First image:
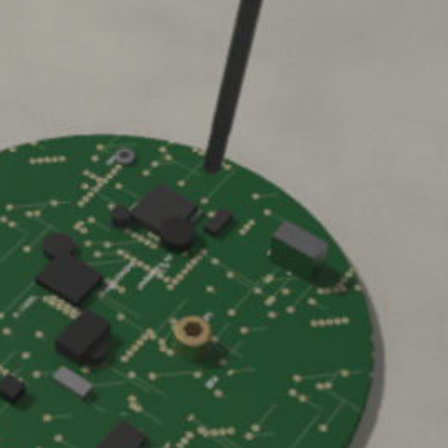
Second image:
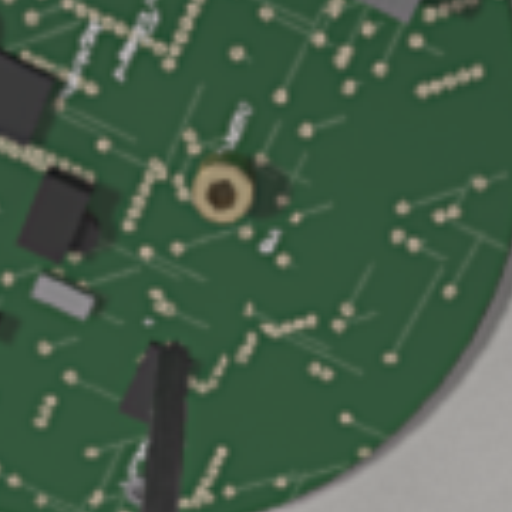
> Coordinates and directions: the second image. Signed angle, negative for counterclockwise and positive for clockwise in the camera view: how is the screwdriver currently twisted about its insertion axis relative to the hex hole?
-16°

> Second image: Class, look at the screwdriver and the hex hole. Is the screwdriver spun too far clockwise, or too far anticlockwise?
anticlockwise

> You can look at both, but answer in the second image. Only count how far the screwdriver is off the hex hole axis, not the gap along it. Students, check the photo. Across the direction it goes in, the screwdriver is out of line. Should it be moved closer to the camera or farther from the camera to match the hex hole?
Farther

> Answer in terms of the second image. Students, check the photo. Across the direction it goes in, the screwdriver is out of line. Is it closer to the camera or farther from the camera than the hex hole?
Closer

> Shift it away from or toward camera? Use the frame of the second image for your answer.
Away

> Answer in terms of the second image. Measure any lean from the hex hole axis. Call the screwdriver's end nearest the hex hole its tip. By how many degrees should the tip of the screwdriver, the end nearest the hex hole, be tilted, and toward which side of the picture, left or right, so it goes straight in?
5° to the right

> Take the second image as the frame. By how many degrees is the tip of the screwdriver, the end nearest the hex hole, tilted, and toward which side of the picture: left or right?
5° to the left

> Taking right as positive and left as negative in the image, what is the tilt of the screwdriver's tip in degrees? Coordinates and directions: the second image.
-5°
